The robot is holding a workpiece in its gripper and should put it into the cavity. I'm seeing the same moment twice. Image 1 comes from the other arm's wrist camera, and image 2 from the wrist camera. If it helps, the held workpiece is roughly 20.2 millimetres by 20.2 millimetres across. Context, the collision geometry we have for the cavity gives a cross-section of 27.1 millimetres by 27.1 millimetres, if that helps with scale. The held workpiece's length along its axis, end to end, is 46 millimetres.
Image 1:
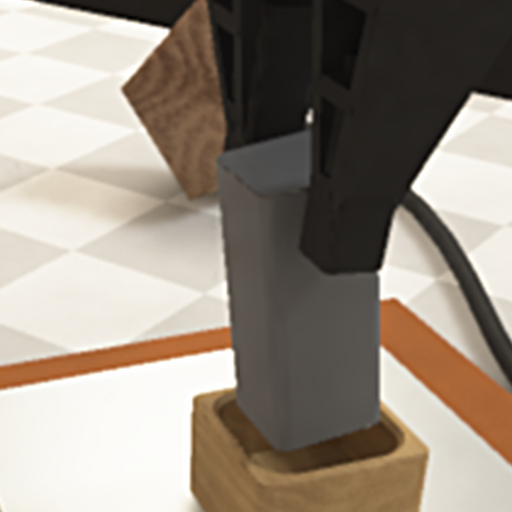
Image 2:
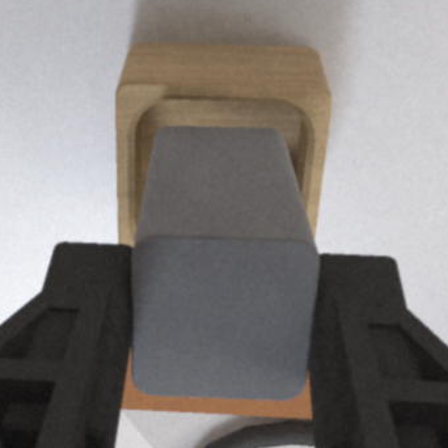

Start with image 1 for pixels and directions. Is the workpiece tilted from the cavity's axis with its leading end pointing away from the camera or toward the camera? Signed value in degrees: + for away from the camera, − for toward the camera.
3
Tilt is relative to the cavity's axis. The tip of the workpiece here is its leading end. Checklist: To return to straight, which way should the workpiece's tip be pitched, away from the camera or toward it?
The tip should be pitched 3° toward the camera.
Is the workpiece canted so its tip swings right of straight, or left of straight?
Right
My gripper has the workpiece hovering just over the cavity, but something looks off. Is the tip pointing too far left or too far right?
Too far right.
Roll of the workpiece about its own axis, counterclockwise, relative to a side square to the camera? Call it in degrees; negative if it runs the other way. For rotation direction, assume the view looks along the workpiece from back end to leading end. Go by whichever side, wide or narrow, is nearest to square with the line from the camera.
25
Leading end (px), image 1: [307, 411]
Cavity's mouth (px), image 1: [307, 421]
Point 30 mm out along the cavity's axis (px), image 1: [321, 265]
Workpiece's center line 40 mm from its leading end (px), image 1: [297, 198]
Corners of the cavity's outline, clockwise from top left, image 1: [207, 398], [339, 373], [412, 446], [270, 476]
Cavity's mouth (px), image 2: [218, 185]
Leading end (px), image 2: [216, 189]
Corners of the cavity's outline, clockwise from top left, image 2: [133, 100], [312, 105], [295, 261], [134, 255]
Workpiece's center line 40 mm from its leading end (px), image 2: [220, 298]
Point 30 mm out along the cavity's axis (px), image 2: [216, 282]
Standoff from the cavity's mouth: 2 mm
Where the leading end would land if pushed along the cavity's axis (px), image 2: [216, 183]
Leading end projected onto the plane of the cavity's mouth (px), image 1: [306, 422]
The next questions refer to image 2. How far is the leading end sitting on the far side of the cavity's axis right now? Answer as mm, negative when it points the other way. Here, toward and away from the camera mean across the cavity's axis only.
0
